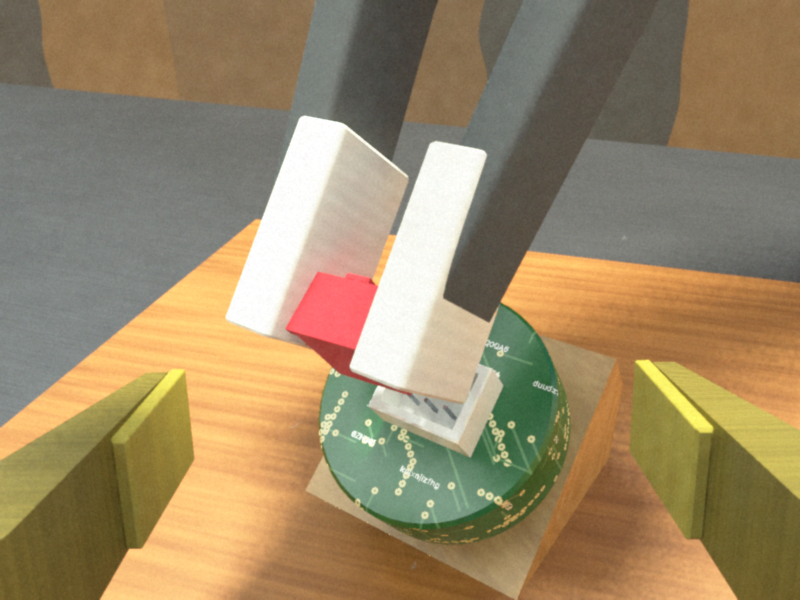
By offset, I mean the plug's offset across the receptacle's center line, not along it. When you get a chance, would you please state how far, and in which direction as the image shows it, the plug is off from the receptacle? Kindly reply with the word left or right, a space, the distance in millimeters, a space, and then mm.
left 5.9 mm
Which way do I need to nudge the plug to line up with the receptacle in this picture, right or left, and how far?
Right, 5.9 mm
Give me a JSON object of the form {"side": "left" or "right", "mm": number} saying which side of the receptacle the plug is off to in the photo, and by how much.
{"side": "left", "mm": 5.9}
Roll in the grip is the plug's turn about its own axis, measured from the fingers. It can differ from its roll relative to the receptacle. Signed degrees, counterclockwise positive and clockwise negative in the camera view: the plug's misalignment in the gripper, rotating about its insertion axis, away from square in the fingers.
4°
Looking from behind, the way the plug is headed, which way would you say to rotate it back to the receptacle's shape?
Clockwise.
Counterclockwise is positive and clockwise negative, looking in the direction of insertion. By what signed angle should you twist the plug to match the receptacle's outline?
-4°
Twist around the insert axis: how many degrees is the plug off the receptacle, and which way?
4°, counterclockwise
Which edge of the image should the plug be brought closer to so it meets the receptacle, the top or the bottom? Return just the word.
bottom
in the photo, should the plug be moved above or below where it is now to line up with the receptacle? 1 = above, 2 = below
2
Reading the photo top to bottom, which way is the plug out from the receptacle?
Toward the top
